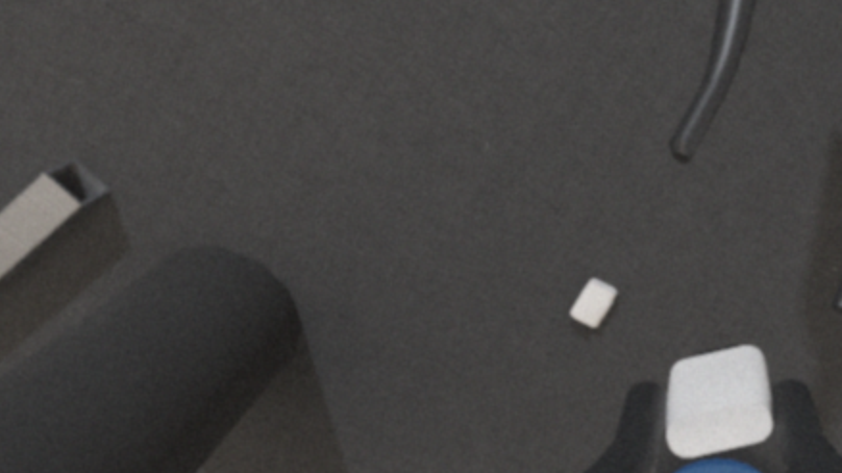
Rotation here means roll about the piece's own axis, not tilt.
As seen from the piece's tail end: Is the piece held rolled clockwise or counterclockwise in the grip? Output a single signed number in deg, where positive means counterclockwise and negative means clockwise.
+13
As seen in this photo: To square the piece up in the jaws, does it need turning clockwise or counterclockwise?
Clockwise
